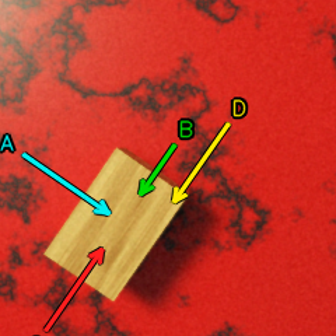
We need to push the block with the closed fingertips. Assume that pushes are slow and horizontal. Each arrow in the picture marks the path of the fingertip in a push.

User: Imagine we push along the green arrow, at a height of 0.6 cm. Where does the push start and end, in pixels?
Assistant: From [174, 145] to [141, 193]

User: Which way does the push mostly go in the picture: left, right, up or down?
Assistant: down

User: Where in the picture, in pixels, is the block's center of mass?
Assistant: [119, 221]

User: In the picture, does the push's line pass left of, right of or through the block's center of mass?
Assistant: Through it

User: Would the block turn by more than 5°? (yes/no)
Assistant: no
